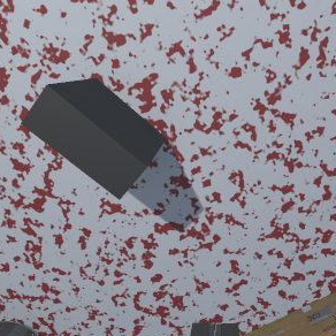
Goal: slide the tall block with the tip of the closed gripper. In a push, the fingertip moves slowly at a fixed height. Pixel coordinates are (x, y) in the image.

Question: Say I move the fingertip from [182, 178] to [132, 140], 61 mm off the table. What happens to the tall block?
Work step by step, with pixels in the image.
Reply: In the image, it goes mostly left.
The center of mass is at [106, 132]. Projected to the push's height, it's at [100, 136].
The push's line passes above the center of mass.
Pushing left, above the center of mass, turns it counterclockwise.
Answer: It slides, and turns counterclockwise by about 15° (seen from above).
